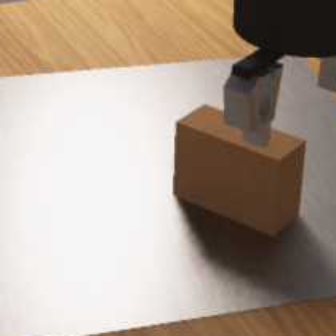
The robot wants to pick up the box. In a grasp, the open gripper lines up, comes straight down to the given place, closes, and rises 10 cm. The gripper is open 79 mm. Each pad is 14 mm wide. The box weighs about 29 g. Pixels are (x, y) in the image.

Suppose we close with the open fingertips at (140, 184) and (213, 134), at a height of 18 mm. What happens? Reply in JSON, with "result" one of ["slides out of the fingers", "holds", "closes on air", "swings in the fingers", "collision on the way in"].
{"result": "holds"}
